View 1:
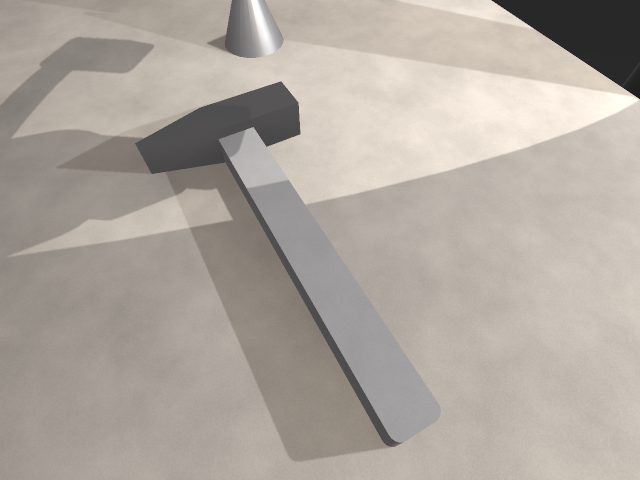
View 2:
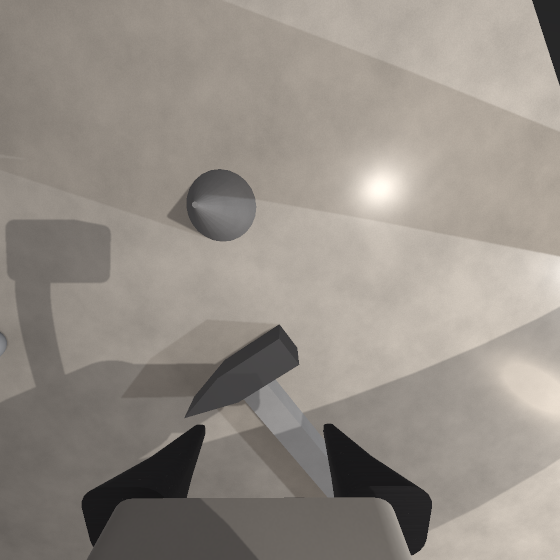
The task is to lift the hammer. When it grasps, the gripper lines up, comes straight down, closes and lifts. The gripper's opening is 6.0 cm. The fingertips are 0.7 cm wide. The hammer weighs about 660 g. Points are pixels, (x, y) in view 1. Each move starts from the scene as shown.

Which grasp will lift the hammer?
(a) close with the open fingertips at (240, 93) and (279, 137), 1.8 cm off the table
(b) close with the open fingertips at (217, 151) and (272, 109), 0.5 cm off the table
(a)
